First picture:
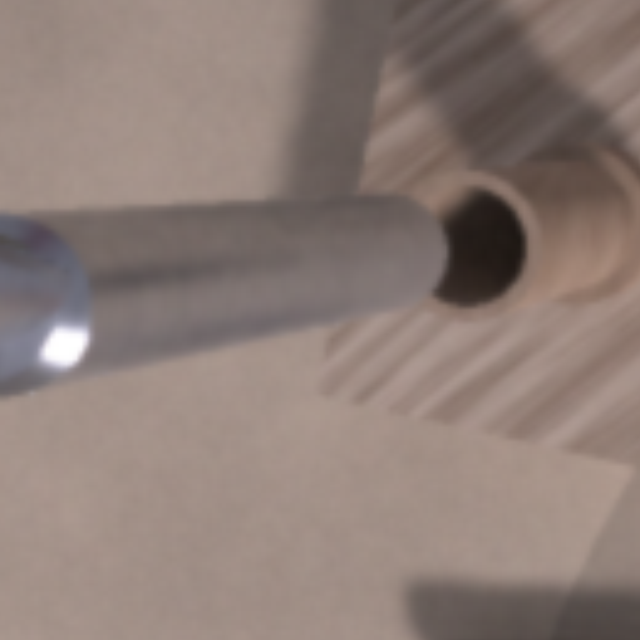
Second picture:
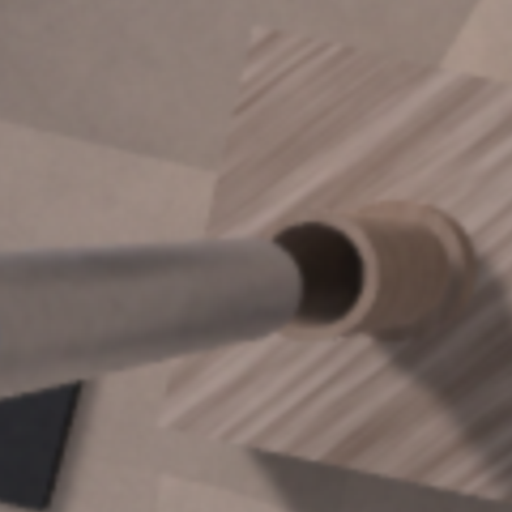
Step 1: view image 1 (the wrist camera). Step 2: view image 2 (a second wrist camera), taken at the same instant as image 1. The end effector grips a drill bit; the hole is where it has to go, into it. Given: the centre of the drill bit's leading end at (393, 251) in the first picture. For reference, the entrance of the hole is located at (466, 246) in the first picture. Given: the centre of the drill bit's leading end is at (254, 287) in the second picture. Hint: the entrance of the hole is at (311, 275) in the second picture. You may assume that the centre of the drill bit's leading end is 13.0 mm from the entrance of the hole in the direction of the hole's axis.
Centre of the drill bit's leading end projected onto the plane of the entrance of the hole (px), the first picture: (466, 237)

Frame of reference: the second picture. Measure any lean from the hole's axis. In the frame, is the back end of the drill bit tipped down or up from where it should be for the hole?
down
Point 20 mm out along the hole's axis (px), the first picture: (346, 270)
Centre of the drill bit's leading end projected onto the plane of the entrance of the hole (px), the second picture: (311, 283)
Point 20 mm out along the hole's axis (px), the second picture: (218, 281)
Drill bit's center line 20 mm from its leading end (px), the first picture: (249, 271)

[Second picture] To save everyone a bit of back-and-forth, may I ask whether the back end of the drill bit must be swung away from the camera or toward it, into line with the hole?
Toward

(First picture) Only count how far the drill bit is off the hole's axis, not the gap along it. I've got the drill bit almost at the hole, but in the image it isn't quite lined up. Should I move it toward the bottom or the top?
bottom
